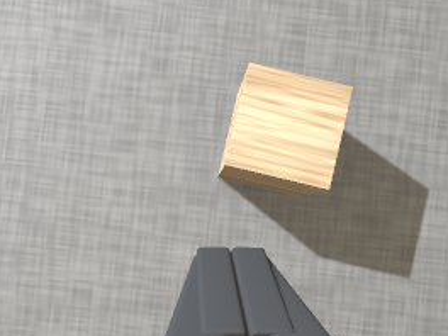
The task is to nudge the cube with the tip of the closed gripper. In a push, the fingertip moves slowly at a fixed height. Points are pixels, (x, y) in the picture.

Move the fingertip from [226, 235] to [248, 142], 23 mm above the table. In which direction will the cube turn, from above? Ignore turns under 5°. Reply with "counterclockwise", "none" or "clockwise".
clockwise
